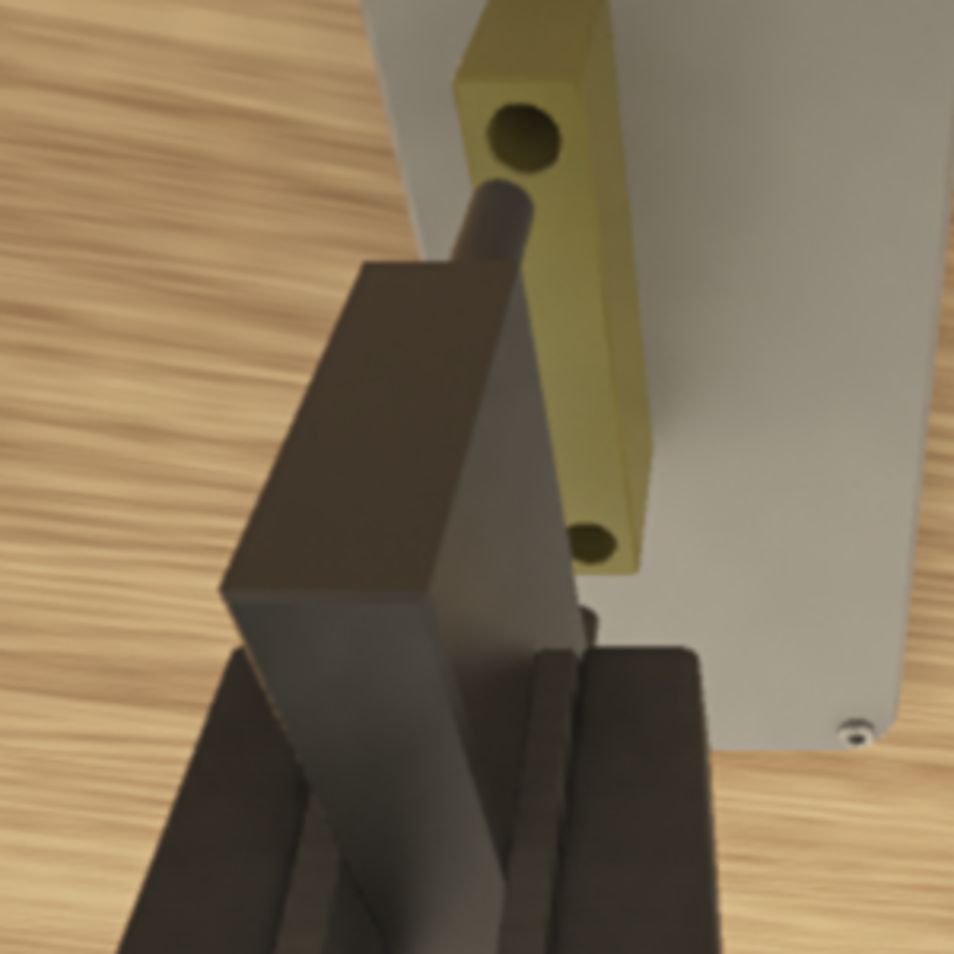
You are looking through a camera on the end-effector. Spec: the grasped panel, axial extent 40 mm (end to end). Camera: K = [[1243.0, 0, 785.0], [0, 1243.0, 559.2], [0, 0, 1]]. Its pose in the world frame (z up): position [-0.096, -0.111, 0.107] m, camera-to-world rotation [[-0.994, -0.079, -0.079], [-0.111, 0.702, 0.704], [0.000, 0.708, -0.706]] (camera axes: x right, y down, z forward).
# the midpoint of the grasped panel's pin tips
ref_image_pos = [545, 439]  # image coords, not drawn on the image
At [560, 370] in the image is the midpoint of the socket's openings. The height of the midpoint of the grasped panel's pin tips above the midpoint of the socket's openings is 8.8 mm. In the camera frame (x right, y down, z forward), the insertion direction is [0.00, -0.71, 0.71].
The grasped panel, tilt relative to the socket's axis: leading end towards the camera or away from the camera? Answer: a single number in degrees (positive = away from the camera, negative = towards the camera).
0
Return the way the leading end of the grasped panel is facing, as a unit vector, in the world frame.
[0.00, 0.00, -1.00]
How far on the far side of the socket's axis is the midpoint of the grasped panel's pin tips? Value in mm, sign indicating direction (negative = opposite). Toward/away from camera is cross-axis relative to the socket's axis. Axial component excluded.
0.0
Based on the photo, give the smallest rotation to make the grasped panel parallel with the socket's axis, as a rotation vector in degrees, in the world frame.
[0, 0, 0]
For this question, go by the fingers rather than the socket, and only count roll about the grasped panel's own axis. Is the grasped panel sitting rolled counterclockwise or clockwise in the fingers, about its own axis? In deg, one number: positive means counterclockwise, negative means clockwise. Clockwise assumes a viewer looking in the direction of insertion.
0
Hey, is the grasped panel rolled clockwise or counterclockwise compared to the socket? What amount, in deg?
0°
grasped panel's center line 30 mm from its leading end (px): [476, 764]
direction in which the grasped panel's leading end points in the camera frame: [0.00, -0.71, 0.71]
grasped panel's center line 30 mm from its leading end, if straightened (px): [476, 764]
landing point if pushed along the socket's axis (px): [560, 370]
